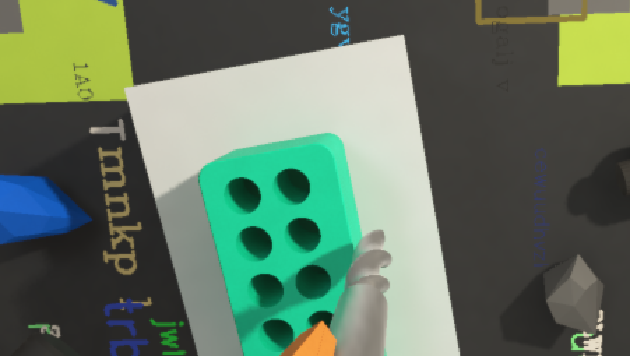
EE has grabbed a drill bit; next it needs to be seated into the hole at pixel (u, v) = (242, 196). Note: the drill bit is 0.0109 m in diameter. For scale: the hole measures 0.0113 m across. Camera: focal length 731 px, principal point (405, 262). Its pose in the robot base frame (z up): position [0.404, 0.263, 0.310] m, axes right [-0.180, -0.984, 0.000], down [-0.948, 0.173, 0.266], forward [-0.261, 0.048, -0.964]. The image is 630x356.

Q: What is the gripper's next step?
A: Swing the drill bit's back end 2° toward the bottom of the picture, pivoting on its leading end. Move the drill bit 40 mm to the left and 14 mm toward the top of the picture. Then slide it straight in.
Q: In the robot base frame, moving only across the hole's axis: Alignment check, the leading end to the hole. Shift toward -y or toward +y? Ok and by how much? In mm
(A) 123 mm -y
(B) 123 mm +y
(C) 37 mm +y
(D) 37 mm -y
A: C
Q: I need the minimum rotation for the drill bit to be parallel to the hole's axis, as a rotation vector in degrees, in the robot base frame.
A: [0, -2, 0]
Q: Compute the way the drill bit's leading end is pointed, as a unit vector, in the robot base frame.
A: [-0.04, 0.01, -1.00]
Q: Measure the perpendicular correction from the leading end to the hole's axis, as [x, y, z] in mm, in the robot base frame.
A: [20.8, 37.1, 0.0]
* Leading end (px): (374, 246)
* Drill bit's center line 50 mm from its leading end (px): (365, 291)
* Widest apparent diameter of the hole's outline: 38 px
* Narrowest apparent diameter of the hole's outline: 36 px
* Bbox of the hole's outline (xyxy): [223, 177, 261, 214]
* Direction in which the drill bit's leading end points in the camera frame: [0.00, -0.23, 0.97]
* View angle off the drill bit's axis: 12°
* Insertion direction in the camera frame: [0.00, -0.27, 0.96]
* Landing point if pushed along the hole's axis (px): (375, 240)
